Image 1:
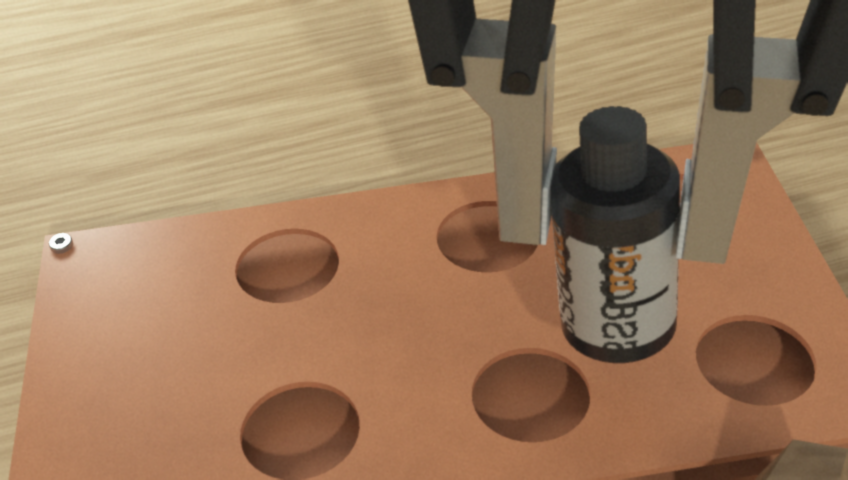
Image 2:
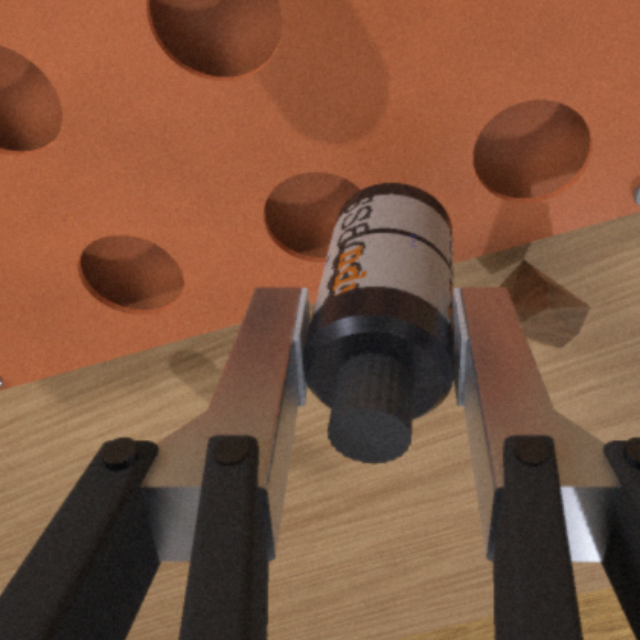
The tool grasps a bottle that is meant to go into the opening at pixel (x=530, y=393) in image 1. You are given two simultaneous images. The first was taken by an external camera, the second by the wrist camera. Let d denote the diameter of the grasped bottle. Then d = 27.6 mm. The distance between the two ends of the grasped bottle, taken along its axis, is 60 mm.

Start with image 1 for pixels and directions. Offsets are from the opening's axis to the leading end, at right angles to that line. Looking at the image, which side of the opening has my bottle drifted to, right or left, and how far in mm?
Right, 20 mm
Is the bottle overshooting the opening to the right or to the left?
right
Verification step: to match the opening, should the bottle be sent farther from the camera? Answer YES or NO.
NO
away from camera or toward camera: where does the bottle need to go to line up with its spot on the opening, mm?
toward camera, 9 mm
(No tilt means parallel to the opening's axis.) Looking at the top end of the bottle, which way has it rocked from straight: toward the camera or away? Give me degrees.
Away from the camera, 2°
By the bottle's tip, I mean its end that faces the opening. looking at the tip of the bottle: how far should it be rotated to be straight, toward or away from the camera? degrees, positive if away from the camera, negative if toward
+2°
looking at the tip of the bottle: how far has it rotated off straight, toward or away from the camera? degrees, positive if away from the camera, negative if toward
-2°
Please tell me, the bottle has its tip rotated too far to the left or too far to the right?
Too far to the right.
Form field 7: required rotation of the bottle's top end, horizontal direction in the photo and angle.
Right, 5°
